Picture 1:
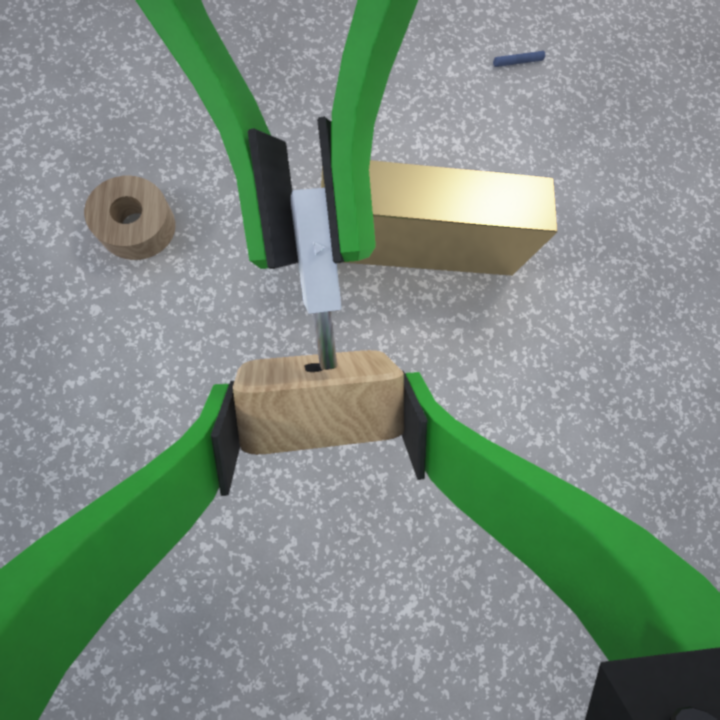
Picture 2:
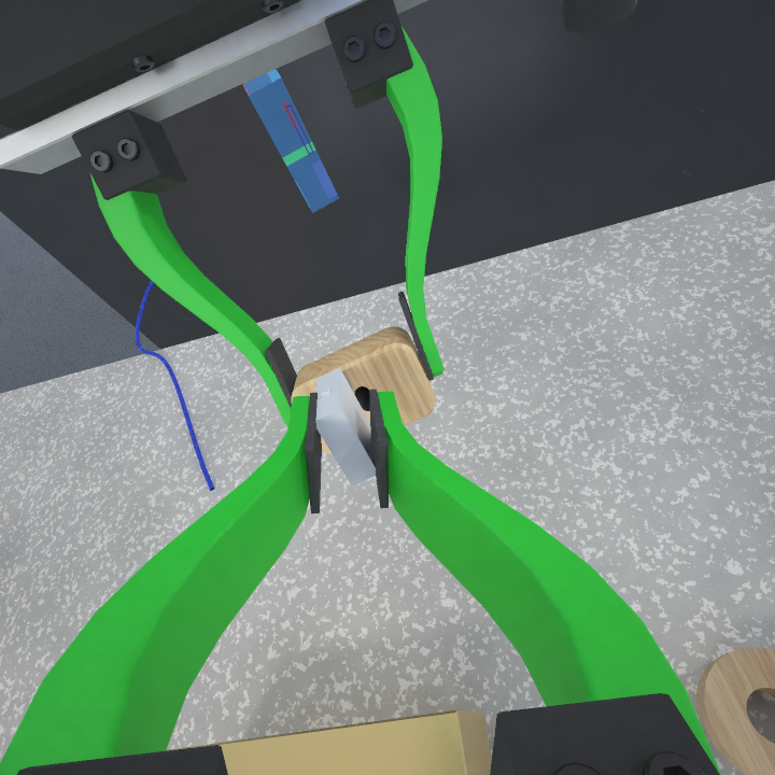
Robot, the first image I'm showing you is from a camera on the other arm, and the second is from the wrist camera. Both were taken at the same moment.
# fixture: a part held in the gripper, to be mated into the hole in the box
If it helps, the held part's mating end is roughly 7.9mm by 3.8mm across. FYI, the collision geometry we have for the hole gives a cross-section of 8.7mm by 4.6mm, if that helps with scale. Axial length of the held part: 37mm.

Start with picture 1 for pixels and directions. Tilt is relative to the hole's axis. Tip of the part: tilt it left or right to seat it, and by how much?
Left by 3°

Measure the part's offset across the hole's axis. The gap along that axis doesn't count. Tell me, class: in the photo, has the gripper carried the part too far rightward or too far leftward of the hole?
It has carried it too far rightward.

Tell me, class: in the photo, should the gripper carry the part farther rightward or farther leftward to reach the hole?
It should carry it farther leftward.

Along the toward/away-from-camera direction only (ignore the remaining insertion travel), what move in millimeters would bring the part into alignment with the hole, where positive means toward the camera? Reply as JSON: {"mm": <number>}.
{"mm": -8.7}

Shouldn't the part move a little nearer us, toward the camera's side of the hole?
No

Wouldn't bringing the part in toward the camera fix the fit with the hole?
No
